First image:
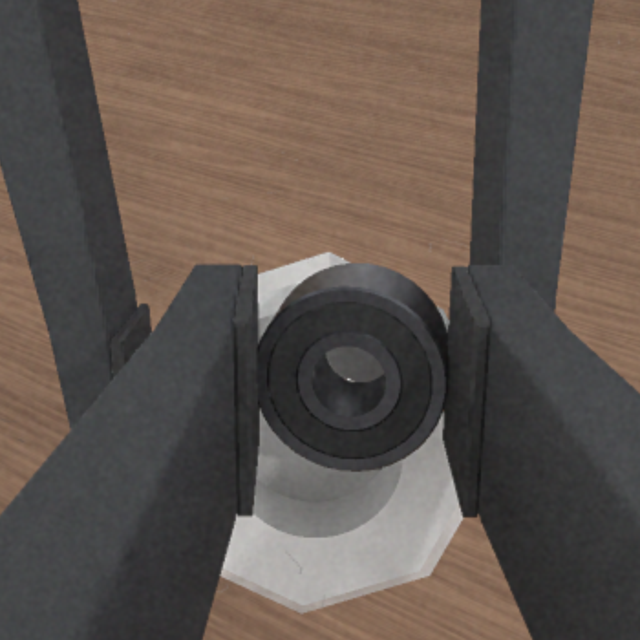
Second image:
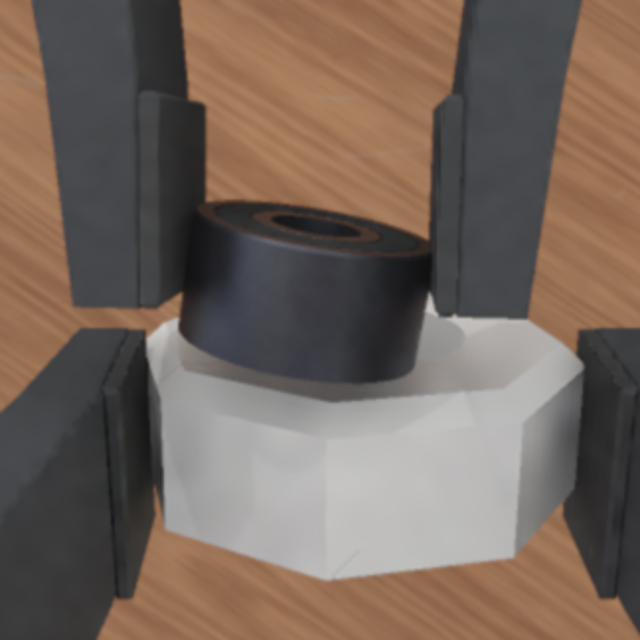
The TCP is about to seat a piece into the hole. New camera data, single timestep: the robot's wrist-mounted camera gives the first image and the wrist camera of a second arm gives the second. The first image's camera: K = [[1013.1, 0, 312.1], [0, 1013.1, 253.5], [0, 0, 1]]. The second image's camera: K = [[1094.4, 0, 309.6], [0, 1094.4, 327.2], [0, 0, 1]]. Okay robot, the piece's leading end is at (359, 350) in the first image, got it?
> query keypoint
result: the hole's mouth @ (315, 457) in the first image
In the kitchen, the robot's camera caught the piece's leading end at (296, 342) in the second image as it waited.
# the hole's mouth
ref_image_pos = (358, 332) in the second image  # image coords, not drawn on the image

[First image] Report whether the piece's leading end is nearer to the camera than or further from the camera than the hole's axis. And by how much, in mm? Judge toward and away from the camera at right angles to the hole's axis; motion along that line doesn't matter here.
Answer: Nearer, 14.9 mm
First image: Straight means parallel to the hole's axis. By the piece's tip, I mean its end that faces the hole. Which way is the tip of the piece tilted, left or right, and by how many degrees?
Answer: Right, 9 degrees
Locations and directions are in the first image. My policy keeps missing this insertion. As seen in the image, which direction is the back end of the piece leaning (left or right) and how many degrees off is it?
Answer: Left, 9 degrees
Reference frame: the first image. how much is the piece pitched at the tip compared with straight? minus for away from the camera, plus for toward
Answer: +2°
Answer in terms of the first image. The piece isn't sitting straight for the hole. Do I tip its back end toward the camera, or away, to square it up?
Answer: Toward
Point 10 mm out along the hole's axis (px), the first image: (316, 489)
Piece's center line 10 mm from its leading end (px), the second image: (314, 236)
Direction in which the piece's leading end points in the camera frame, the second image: [-0.16, 0.95, 0.26]
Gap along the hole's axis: 3.6 mm
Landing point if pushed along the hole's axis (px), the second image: (296, 379)
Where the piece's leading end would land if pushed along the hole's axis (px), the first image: (357, 342)
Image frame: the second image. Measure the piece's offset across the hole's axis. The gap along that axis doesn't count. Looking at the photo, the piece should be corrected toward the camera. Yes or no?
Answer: No
